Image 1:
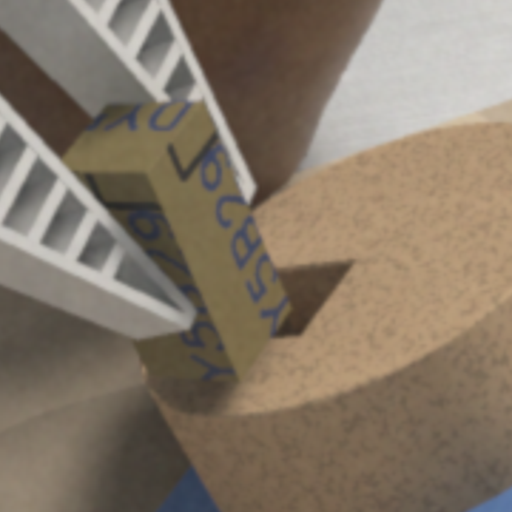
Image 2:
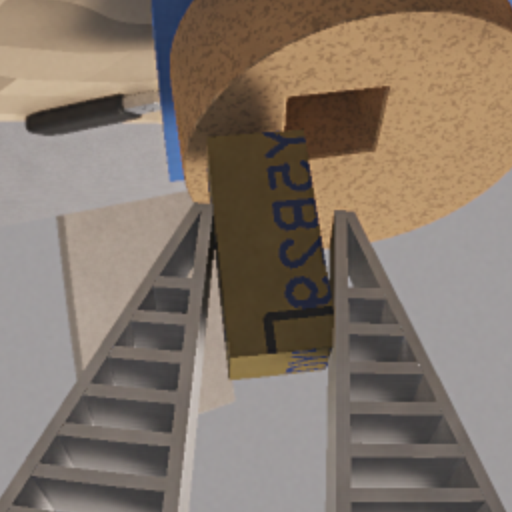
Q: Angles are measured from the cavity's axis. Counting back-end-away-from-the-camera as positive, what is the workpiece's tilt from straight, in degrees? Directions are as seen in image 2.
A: 8.4 degrees
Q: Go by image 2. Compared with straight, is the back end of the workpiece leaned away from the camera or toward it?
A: Away from the camera
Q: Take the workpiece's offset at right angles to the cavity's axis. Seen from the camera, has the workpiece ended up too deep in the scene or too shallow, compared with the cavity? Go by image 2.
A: Too shallow
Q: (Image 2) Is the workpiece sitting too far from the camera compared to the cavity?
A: No
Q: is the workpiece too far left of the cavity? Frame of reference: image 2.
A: yes
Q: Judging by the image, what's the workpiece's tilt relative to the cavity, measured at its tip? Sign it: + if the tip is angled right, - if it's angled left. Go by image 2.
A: 4.3°
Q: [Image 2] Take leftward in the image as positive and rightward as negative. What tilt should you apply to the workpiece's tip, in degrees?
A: 4.3°
